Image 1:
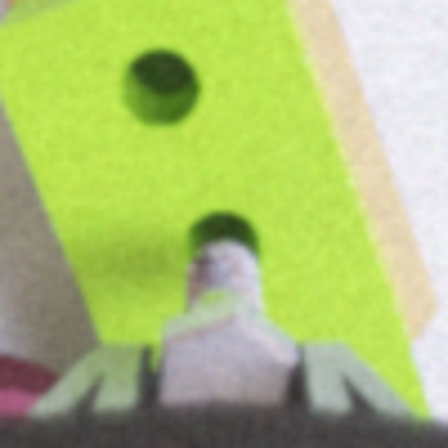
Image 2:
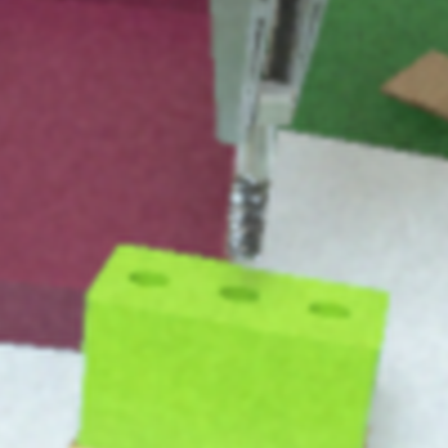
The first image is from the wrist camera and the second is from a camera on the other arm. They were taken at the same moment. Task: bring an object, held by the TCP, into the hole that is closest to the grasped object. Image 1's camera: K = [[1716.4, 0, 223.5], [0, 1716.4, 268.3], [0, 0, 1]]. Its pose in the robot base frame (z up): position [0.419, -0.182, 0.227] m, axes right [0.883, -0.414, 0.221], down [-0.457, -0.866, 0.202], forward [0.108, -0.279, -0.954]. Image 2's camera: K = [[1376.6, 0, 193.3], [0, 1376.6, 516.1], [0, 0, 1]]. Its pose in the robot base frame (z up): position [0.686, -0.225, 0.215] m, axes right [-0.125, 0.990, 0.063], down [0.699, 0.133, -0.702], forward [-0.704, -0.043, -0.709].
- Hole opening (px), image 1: (222, 248)
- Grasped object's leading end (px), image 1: (222, 275)
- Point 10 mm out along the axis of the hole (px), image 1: (222, 273)
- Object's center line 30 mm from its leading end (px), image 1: (223, 370)
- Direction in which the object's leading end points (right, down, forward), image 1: [-0.01, -0.29, 0.96]
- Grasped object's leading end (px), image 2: (243, 252)
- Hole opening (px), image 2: (239, 294)
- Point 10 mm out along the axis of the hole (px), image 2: (244, 250)
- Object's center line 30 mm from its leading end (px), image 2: (261, 111)
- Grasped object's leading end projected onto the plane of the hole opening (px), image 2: (237, 294)
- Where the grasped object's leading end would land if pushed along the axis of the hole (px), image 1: (222, 251)
